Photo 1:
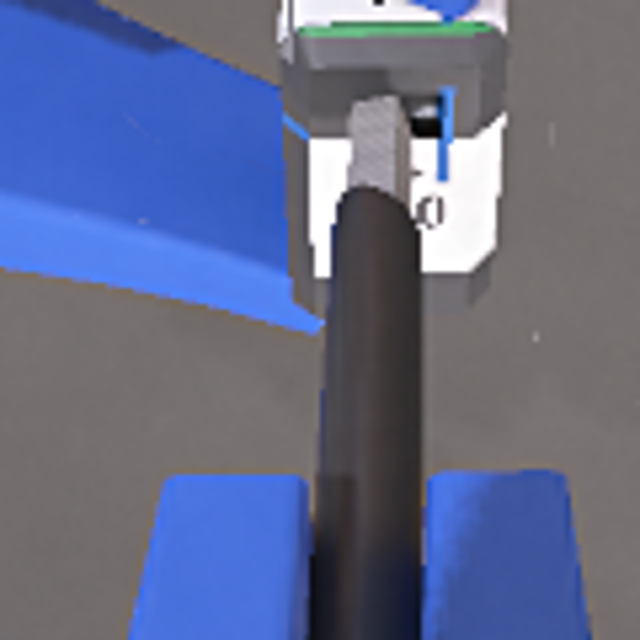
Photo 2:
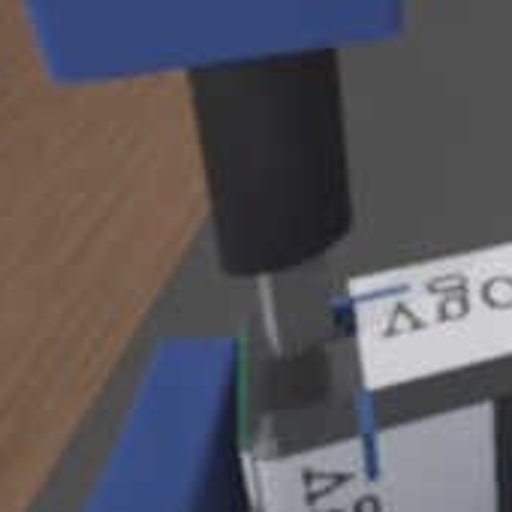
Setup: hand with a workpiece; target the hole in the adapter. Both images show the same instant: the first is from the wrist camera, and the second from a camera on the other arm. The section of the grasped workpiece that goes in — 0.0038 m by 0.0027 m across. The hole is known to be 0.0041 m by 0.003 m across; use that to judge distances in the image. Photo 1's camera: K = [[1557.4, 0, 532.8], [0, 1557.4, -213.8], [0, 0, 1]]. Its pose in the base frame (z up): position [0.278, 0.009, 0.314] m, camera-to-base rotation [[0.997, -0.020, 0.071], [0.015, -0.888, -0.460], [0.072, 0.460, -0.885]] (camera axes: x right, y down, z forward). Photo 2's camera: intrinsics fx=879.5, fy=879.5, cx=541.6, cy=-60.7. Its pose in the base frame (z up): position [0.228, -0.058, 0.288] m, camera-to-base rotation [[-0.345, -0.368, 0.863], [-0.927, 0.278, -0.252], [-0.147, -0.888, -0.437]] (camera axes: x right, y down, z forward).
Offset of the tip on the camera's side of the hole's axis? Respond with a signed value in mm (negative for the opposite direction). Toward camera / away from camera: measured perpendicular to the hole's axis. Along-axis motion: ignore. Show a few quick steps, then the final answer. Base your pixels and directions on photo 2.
Photo 2: tip at (301, 334), hole at (327, 322)
Photo 1: tip at (383, 119), hole at (419, 117)
Let g be the gap along the axis, d the offset away from photo 2's camera, and s the offset to the right in photo 2
s ≈ -1.9 mm
In photo 2 it looks -0.3 mm out along the axis: 0.72 g + 0.69 d + 0.01 s = -0.3
In photo 1 it looks -2.1 mm across the axis (right is positive): 1.0 d - 0.03 s = -2.1
Solving: g = 1.7 mm, d = -2.2 mm
Final answer: 2.2

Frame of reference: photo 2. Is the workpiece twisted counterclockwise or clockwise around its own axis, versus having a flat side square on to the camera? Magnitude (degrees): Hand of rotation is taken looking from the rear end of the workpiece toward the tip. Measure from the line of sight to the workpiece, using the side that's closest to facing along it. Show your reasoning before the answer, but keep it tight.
Across its tip, its midline runs from (273, 347) to (327, 322)
Square to the camera, that would run from (272, 342) to (329, 327)
So it's rolled about 15° counterclockwise
Final answer: Counterclockwise, 15°

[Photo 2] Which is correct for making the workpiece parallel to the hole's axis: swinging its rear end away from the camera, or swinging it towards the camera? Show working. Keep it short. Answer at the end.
If it were straight, the workpiece would be seen about 46° from end-on
It's seen about 43° from end-on
Its rear end leans 46 - 43 = 3° towards the camera, so its tip points away from the camera
Final answer: Away

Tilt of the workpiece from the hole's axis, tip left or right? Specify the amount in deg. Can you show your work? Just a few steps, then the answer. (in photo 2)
Tip at (301, 334)
20 mm back along its center line: (268, 84)
If it were straight, that would be at (265, 77)
The difference has a component of 2.3 px right
At about 17.88 px/mm, that's 2.3 / 17.88 = 0.1 mm
Its rear end leans asin(0.1 / 20) = 0° that way
Final answer: 0°

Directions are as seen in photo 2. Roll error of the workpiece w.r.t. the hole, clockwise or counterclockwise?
Counterclockwise

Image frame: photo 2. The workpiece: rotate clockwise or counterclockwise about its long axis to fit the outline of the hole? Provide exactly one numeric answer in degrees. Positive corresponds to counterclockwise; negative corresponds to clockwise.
-17
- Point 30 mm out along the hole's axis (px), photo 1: (441, 625)
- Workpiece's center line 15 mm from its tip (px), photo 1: (375, 345)
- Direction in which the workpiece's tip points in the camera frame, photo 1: [-0.05, -0.60, 0.80]
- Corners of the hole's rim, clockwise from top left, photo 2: (296, 314), (354, 300), (359, 331), (299, 346)
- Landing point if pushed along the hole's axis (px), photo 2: (303, 352)
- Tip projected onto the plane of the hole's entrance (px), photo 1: (382, 98)
